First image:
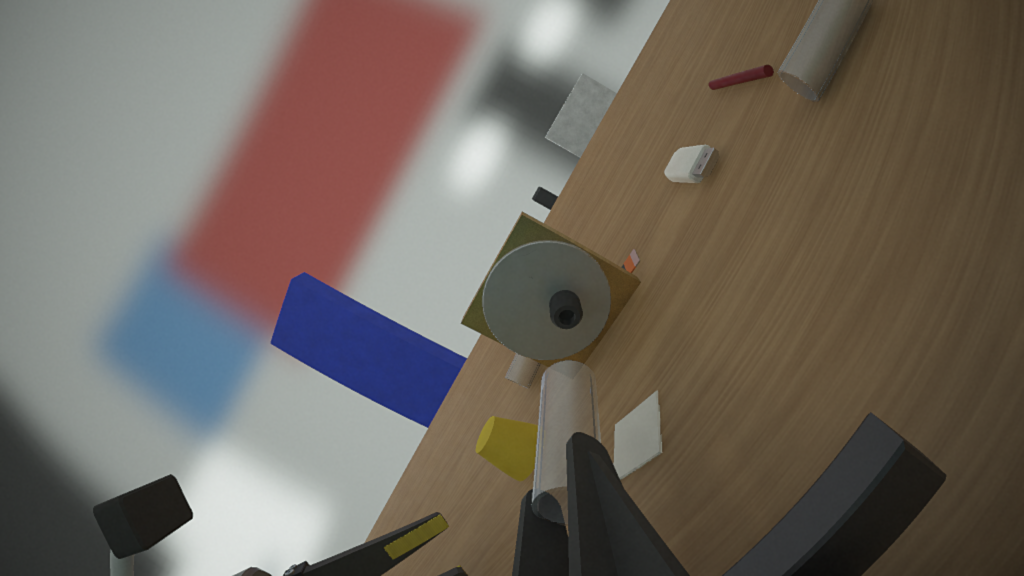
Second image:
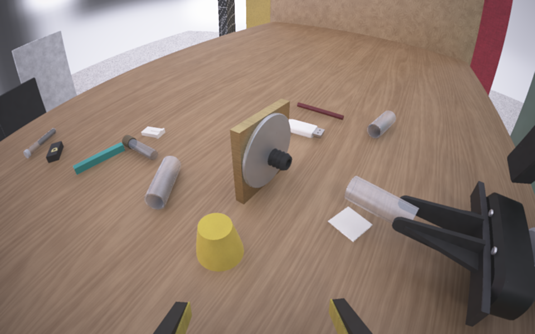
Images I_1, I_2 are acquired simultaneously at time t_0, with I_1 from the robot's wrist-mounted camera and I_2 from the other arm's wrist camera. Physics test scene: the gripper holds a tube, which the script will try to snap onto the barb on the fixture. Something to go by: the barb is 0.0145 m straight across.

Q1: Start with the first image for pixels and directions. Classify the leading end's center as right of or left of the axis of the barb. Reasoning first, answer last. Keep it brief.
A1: Leading end at (568, 381), barb at (567, 317)
Gap along the axis ≈ 51.2 mm
Pushed straight on, it lands at (559, 315)
Its miss has a component of 7.0 px left
Scale that way ≈ 2.33 px/mm
Offset = 7.0 / 2.33 = 3.0 mm
Answer: Left

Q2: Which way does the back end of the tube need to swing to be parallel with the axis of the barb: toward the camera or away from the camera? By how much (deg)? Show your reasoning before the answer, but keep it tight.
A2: If it were straight, the tube would be seen about 34° from end-on
It's seen about 39° from end-on
Its back end leans 39 - 34 = 5° away from the camera, so its leading end points toward the camera
Answer: 5 deg toward

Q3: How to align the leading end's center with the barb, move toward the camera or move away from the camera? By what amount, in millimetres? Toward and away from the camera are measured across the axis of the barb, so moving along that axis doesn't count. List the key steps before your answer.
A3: The first image: leading end at (568, 381), barb at (567, 317)
The second image: leading end at (350, 187), barb at (288, 163)
Let g be the gap along the axis, d the offset away from the first image's camera, and s the offset to the right in the first image
s ≈ -3.0 mm
In the first image it looks 20.4 mm out along the axis: 0.43 g + 0.9 d + 0.02 s = 20.4
In the second image it looks 45.9 mm out along the axis: 0.92 g - 0.06 d + 0.39 s = 45.9
Solving: g = 51.1 mm, d = -1.7 mm
Answer: 1.7 mm away

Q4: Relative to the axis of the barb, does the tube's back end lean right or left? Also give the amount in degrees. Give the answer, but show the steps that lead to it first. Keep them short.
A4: Leading end at (568, 381)
20 mm back along its center line: (568, 425)
If it were straight, that would be at (573, 420)
The difference has a component of 5.5 px left
At about 3.54 px/mm, that's 5.5 / 3.54 = 1.6 mm
Its back end leans asin(1.6 / 20) = 5° that way, so its leading end points right
Answer: 5 deg left
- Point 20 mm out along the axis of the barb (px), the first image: (570, 339)
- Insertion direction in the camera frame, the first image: [0.04, -0.36, 0.93]
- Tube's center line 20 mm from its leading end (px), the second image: (375, 200)
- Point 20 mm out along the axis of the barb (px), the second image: (311, 173)
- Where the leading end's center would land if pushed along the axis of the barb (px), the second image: (287, 160)

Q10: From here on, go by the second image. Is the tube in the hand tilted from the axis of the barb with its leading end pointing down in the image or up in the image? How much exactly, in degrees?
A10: 4 deg up

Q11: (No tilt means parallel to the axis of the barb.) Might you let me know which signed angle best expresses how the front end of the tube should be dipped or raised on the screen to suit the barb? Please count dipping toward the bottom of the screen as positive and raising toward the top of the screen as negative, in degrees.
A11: +4°

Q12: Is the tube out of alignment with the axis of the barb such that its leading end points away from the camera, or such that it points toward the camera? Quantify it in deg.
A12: 5 deg away

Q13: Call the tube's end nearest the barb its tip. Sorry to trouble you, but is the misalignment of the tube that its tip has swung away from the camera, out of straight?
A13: Yes

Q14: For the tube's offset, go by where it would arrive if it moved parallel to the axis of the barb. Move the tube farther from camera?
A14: Yes

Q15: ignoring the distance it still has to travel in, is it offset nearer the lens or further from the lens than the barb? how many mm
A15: nearer the lens, 2.7 mm
